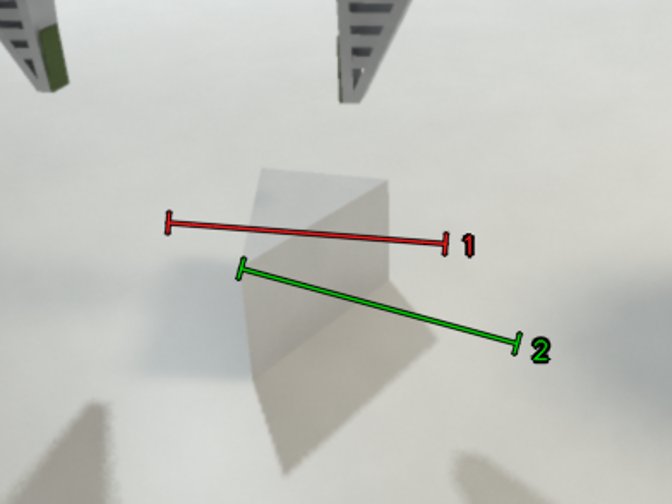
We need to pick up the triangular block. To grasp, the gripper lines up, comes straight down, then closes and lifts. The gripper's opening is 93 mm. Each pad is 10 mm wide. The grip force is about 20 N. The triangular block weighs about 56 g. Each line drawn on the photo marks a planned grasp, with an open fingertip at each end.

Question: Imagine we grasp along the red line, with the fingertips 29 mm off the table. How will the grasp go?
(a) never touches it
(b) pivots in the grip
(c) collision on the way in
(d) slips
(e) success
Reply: e
